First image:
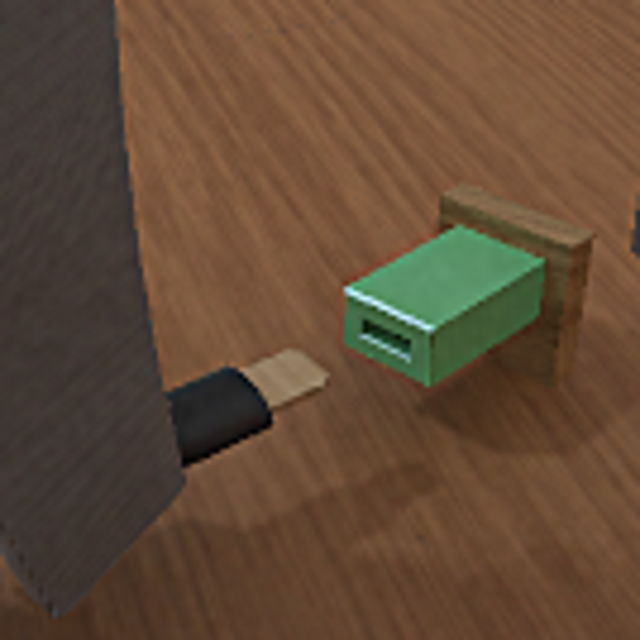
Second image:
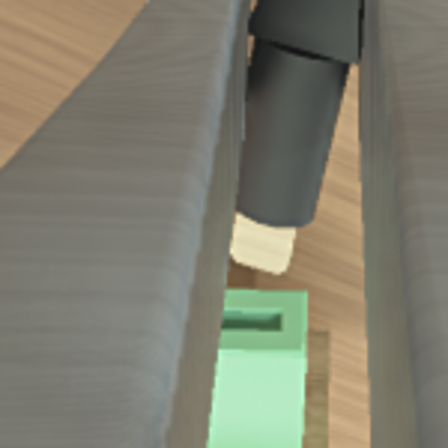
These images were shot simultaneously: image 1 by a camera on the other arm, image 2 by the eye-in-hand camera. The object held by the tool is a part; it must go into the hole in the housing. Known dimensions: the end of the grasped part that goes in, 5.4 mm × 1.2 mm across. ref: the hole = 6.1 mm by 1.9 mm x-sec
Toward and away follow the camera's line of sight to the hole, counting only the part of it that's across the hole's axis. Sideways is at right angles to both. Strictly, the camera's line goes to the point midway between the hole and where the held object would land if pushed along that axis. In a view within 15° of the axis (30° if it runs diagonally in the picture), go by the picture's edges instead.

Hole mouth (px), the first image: [385, 338]
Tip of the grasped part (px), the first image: [314, 366]
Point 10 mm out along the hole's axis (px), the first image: [322, 375]
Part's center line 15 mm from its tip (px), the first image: [197, 419]
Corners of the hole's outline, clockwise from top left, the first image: [362, 318], [410, 341], [408, 357], [361, 334]
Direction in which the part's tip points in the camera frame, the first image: [0.80, -0.27, 0.53]
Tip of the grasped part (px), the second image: [258, 264]
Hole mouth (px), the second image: [248, 319]
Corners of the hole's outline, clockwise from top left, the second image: [217, 309], [281, 311], [280, 329], [216, 328]
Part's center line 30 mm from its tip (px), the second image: [304, 38]
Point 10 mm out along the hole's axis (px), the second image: [249, 257]
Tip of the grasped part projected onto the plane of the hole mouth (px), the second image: [257, 327]
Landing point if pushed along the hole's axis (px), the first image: [379, 327]

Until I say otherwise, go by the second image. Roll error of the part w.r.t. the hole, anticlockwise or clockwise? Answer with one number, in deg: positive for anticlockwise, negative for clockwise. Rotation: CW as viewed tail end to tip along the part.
-13

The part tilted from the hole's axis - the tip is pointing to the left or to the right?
Left

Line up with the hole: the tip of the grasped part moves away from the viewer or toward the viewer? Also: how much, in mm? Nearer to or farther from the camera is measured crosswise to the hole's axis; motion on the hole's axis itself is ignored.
Away, 1 mm

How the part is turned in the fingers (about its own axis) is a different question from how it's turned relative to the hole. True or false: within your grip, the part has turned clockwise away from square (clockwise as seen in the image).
True

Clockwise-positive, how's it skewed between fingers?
+13°

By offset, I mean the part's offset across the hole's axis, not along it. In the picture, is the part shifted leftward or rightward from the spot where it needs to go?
It's shifted rightward.

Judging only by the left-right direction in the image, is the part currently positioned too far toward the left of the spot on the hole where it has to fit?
No
